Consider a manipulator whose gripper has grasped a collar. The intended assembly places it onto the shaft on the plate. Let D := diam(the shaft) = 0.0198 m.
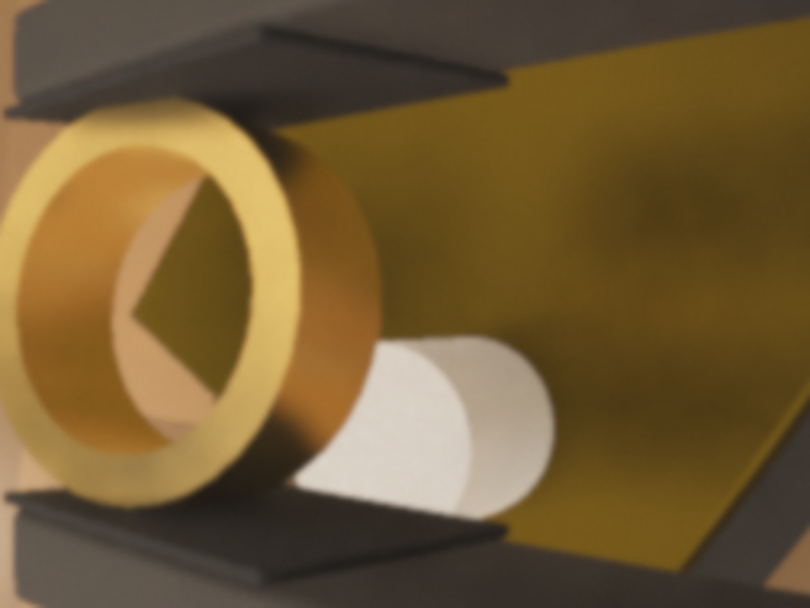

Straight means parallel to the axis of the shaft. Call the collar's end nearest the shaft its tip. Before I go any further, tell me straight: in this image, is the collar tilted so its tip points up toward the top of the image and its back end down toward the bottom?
No
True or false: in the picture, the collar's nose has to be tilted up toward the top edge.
True
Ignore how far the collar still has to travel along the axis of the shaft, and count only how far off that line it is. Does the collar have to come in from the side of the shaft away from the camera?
No
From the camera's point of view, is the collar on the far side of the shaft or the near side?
The near side
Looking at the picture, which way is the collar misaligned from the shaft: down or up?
Up
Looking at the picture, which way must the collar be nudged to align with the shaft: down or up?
Down
